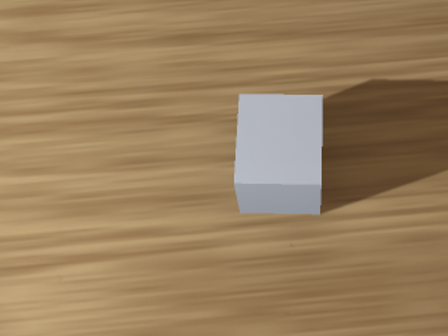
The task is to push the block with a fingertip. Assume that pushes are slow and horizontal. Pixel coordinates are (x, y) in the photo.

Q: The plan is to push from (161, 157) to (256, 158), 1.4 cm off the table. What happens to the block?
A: It slides along with almost no turn.
